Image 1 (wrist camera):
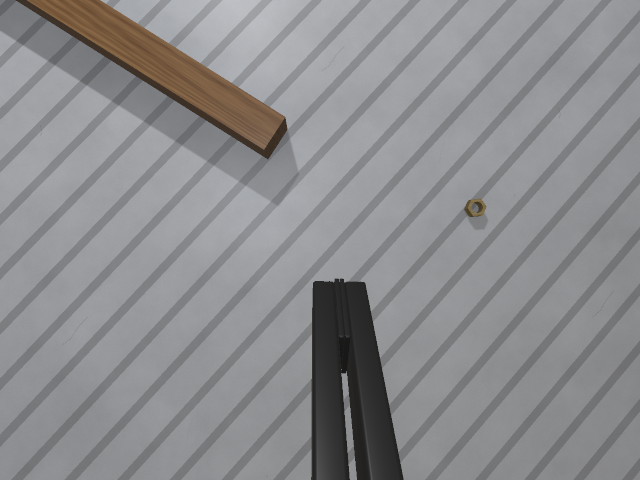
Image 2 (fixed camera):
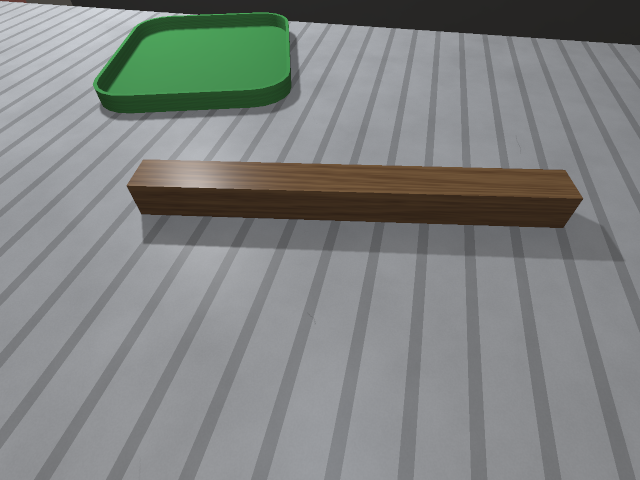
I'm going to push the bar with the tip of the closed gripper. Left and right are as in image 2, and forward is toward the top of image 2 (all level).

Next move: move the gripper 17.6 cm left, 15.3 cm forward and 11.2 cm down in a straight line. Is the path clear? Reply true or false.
true
